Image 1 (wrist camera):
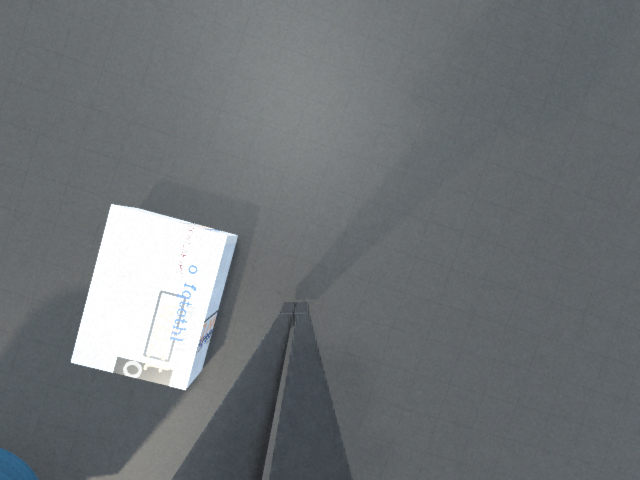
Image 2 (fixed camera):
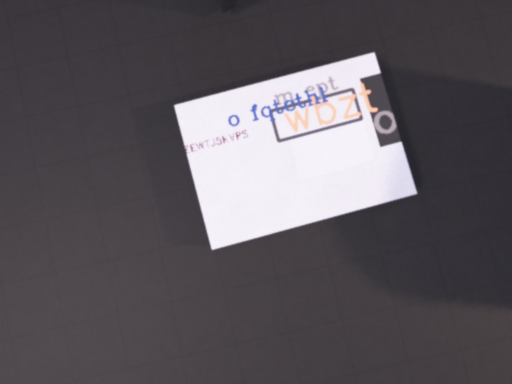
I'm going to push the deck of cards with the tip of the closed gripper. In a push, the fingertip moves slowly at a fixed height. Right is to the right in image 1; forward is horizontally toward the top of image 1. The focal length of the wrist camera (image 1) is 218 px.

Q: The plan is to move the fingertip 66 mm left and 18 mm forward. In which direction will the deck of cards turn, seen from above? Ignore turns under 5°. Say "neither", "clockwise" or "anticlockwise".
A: anticlockwise

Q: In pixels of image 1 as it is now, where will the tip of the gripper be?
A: [178, 278]

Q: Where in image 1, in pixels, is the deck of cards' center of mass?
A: [160, 294]

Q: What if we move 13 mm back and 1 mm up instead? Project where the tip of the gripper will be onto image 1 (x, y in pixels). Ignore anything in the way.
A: [295, 331]
